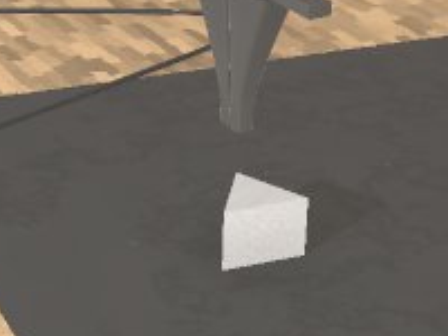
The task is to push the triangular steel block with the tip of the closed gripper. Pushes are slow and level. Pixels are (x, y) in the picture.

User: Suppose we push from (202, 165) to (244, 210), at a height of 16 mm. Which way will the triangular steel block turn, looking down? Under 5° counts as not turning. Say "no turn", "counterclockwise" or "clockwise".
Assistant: no turn
